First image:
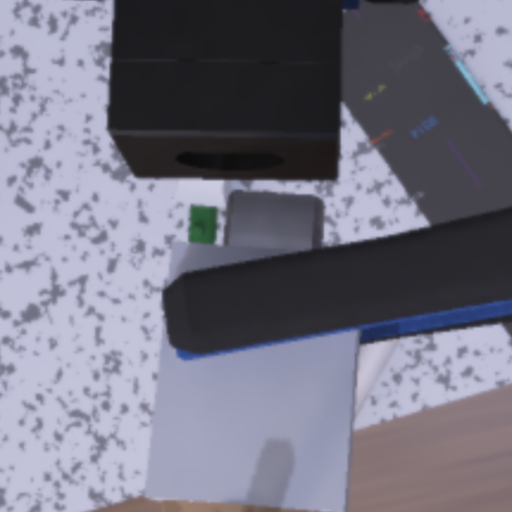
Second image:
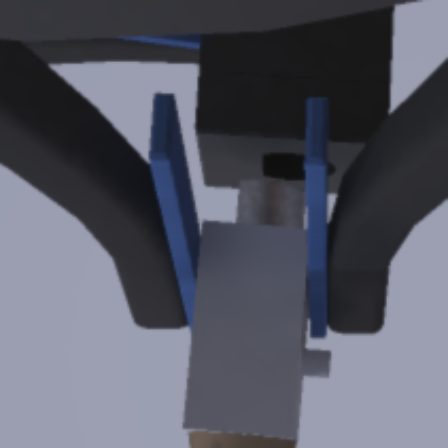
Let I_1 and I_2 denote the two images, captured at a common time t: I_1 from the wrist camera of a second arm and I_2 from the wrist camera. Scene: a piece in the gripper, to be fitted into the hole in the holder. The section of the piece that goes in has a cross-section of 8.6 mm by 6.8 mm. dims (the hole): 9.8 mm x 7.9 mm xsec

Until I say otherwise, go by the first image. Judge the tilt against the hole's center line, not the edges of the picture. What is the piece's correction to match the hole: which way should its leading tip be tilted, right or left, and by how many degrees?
Left, 4 degrees
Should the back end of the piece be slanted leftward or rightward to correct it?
It should be slanted rightward.
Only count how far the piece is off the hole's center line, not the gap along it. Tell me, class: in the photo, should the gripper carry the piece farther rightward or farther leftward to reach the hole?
It should carry it farther leftward.
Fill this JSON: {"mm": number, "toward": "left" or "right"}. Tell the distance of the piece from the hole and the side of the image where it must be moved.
{"mm": 4.2, "toward": "left"}
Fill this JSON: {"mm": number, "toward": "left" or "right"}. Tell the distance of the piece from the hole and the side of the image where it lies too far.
{"mm": 4.2, "toward": "right"}
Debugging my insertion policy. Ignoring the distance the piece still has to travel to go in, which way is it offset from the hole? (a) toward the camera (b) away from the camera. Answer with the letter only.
a
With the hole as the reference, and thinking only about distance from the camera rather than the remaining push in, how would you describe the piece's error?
Closer to the camera than the target
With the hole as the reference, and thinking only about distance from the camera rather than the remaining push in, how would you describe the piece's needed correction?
Further from the camera
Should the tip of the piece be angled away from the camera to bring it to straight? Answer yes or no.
no
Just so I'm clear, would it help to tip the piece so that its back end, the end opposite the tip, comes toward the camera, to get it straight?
No
